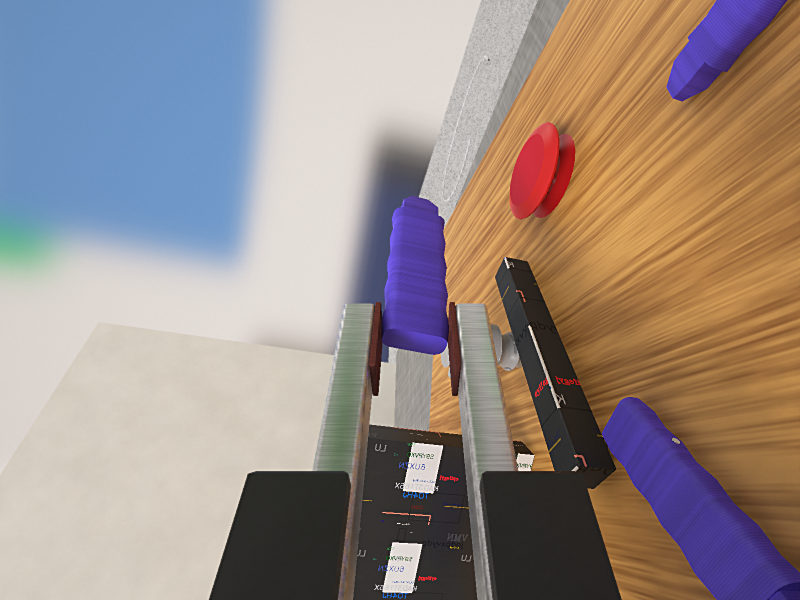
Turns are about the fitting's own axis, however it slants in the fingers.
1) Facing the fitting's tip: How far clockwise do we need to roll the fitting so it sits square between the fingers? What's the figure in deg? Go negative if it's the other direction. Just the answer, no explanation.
15
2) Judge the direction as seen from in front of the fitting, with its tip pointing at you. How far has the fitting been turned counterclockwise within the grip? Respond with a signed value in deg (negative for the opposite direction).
15
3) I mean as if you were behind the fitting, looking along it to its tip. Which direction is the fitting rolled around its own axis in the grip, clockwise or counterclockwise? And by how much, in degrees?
15° clockwise
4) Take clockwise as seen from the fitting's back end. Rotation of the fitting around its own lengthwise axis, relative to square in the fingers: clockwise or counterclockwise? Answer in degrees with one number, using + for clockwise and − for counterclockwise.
15
